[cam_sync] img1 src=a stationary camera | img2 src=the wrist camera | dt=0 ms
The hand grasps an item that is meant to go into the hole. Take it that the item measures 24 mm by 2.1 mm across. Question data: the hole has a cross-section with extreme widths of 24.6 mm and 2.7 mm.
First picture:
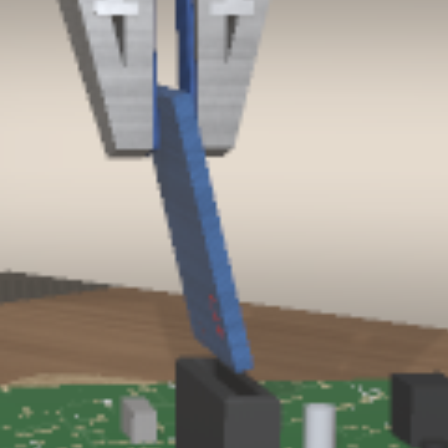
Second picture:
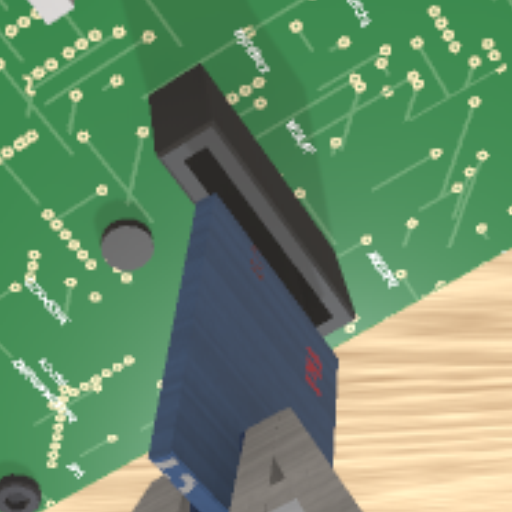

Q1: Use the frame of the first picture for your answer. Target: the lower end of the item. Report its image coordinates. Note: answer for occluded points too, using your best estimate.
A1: (222, 353)

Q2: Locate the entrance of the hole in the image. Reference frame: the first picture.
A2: (226, 376)

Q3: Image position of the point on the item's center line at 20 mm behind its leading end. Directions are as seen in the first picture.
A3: (184, 189)

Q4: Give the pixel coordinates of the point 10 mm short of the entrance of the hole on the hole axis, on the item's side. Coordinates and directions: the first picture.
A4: (227, 293)

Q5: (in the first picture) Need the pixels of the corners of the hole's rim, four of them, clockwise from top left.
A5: (193, 359), (215, 358), (261, 395), (238, 395)

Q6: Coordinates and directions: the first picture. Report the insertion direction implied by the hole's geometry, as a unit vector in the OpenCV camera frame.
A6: [0.00, 0.99, 0.13]

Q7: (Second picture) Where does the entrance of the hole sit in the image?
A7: (262, 242)

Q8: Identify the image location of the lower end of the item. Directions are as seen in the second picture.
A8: (271, 282)

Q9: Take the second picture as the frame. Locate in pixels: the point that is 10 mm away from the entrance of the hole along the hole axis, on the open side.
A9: (276, 299)

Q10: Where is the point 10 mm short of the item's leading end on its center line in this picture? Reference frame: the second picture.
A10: (263, 353)

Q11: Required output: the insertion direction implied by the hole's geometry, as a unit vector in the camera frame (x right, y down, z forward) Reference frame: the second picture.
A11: [-0.13, -0.60, 0.79]

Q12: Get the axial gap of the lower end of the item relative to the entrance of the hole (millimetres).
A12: 3.2

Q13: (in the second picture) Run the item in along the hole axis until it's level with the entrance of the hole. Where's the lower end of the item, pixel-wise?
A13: (267, 264)

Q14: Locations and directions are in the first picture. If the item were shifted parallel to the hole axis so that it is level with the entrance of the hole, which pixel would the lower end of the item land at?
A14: (222, 380)

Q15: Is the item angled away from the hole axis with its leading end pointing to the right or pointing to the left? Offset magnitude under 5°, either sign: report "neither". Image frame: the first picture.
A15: right

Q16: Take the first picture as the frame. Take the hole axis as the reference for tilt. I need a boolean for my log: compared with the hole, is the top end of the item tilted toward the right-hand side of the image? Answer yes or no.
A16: no

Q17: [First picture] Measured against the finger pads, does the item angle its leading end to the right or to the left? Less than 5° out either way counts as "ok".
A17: right

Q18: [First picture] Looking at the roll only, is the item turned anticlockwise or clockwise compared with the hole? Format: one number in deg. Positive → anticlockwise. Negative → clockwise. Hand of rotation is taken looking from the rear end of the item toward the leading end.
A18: 0

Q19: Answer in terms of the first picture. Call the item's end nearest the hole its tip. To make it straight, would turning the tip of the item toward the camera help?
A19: Yes

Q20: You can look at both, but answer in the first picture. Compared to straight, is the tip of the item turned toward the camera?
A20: No
